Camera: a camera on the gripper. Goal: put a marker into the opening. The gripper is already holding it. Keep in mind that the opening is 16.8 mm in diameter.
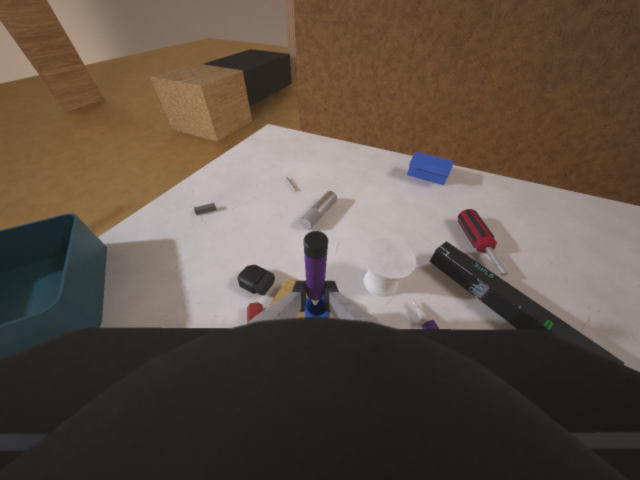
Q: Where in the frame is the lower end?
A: (315, 304)
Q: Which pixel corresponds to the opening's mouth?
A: (317, 305)
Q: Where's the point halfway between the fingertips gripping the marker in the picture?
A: (315, 290)
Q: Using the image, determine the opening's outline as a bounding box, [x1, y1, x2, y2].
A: [306, 296, 327, 315]
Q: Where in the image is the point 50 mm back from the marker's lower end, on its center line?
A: (315, 276)
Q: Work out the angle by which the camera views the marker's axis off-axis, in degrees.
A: 20°
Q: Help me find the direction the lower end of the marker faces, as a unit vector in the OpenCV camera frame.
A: [-0.02, 0.57, 0.82]
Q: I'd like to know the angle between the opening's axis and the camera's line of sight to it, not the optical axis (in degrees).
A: 28°
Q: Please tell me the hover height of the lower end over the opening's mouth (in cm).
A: 0.18 cm
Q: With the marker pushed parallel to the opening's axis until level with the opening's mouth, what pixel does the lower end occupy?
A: (315, 305)
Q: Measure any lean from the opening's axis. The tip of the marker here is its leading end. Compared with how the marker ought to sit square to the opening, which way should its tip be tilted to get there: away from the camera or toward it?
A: Toward it
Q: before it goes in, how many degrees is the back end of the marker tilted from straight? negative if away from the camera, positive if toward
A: +8°
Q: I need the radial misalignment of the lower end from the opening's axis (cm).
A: 0.17 cm
